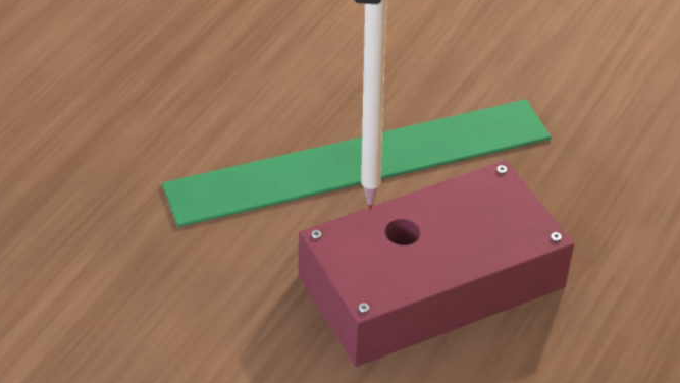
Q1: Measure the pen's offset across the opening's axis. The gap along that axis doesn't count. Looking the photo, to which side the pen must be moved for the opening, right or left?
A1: Right
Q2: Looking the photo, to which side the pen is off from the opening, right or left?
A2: Left
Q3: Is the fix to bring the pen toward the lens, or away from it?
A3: Away from the lens, 6.8 mm.
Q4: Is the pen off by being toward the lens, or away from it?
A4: Toward the lens, 6.8 mm.
